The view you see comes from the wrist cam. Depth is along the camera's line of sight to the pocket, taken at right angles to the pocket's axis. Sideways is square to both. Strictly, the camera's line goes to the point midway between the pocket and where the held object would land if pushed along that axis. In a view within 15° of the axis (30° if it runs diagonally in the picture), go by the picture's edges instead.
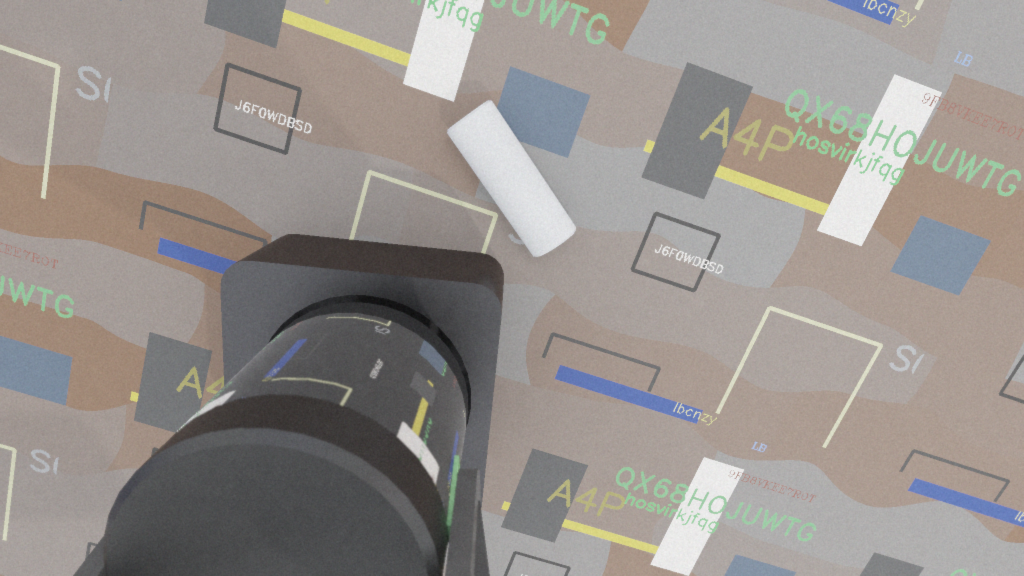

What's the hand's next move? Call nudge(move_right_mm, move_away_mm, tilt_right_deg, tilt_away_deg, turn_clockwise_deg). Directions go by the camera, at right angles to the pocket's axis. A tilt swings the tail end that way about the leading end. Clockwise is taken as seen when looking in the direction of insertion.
nudge(-0.4, -0.2, 0, 0, 0)
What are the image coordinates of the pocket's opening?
(364, 396)
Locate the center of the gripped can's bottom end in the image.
(364, 399)
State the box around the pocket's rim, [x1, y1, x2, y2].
[257, 295, 471, 488]
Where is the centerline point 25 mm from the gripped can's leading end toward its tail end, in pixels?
(342, 442)
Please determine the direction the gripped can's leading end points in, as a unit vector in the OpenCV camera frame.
[0.01, -0.29, 0.96]
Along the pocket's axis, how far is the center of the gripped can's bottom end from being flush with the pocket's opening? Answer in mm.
1.3 mm
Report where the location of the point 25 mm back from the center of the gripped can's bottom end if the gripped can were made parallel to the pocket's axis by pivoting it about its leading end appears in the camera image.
(342, 442)
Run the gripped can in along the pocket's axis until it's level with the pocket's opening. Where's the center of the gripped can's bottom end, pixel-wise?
(365, 397)
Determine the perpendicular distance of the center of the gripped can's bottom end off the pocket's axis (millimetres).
0.5
